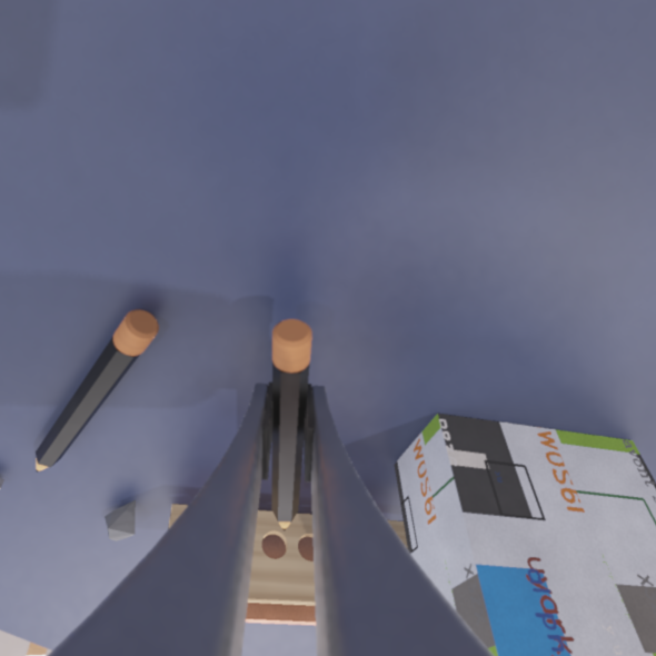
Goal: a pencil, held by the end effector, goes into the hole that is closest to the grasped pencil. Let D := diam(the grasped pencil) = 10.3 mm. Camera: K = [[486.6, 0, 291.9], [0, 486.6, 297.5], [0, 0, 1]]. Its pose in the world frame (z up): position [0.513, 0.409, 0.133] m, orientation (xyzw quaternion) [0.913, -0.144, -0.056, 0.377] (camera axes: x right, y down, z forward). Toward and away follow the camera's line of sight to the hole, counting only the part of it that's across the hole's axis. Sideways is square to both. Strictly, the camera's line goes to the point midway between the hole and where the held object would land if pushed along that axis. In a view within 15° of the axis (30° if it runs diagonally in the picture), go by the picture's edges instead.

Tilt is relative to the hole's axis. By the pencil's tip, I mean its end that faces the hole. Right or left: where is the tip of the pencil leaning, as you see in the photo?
right
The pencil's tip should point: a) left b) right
a
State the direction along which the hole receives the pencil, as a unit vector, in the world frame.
[-0.49, -0.87, 0.00]
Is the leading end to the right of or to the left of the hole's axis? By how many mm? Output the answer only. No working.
Right, 0.7 mm
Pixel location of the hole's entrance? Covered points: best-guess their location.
(274, 544)
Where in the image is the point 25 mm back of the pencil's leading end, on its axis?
(285, 500)
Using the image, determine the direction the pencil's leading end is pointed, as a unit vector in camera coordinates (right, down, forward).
[-0.03, 0.76, 0.65]
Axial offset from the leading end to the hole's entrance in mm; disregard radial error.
21.3 mm
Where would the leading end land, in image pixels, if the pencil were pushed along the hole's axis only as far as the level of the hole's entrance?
(275, 547)
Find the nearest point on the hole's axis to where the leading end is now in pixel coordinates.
(283, 526)
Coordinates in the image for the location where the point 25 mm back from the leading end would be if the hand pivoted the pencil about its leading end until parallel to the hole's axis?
(296, 505)
